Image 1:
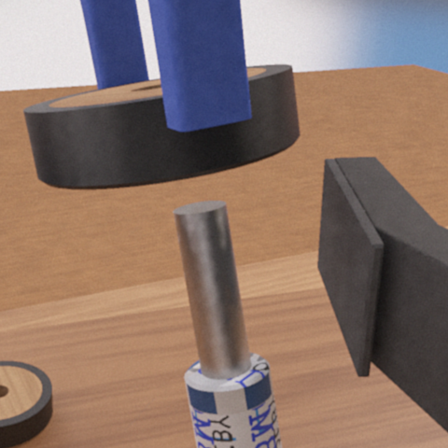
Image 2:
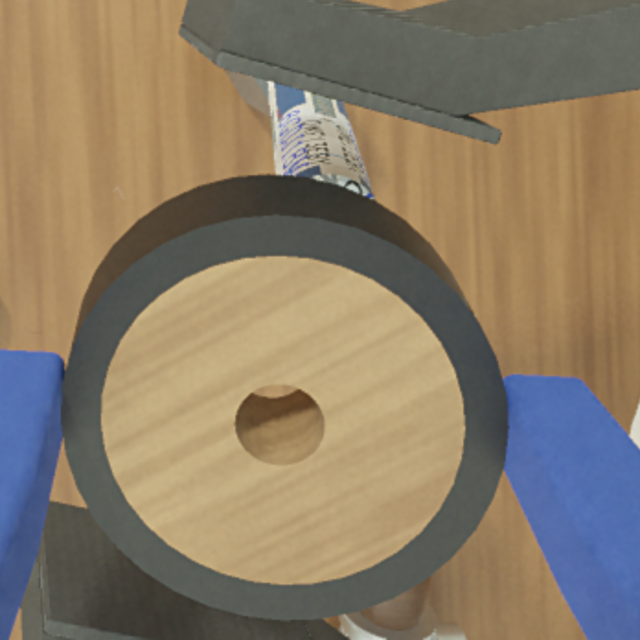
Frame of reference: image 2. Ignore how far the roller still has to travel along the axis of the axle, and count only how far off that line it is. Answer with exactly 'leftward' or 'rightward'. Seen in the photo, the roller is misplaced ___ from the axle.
leftward

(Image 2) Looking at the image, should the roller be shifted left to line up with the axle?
No

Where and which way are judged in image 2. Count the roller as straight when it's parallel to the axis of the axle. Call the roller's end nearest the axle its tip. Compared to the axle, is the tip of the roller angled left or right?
Left.
